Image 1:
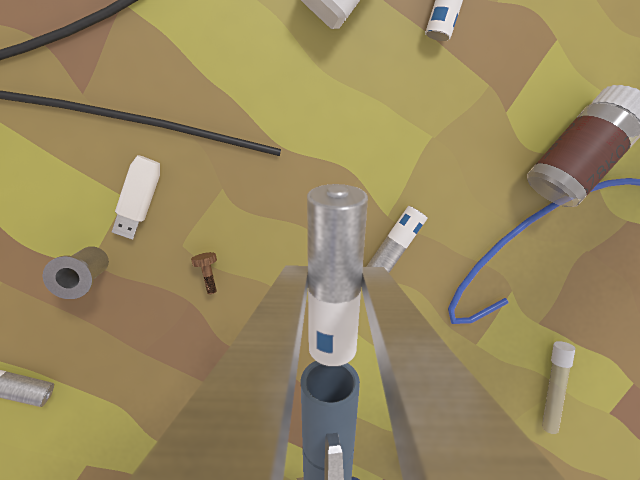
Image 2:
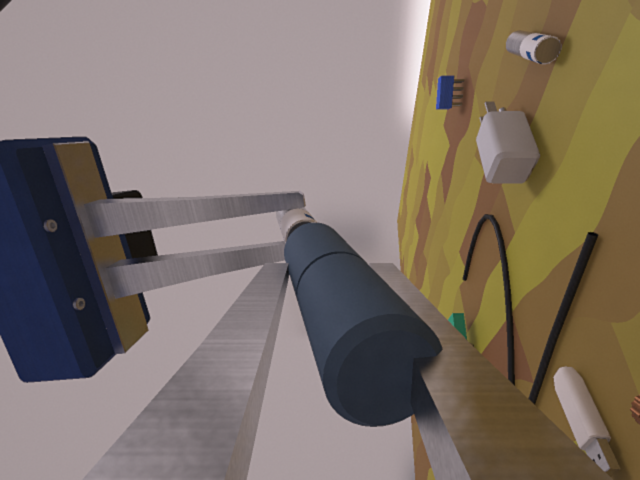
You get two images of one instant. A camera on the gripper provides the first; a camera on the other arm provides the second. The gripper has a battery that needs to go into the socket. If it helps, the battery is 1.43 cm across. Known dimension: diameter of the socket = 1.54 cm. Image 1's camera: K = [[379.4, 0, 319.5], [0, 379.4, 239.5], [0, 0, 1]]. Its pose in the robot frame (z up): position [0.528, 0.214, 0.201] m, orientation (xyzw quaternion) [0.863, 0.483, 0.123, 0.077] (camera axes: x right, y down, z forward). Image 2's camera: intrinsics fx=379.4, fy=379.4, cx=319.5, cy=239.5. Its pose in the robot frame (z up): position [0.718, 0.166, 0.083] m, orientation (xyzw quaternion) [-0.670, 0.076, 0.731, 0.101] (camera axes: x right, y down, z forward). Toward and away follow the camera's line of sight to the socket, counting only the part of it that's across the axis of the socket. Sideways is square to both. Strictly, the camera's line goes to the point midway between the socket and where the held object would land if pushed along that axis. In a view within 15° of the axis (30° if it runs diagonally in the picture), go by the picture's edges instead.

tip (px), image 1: [332, 348]
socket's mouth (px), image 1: [330, 380]
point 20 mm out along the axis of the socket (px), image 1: [331, 334]
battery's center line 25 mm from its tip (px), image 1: [334, 280]
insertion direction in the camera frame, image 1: [-0.01, 0.86, 0.50]
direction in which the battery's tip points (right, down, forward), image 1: [-0.01, 0.86, 0.50]
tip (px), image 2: [305, 239]
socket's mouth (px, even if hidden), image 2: [314, 251]
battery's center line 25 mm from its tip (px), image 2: [296, 224]
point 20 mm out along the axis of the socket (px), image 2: [305, 237]
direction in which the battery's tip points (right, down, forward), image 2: [0.18, 0.24, -0.95]
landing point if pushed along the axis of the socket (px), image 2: [311, 251]
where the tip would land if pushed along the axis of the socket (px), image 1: [331, 382]

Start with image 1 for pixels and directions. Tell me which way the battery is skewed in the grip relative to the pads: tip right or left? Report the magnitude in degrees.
0°

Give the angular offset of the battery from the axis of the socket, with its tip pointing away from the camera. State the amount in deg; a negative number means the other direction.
0
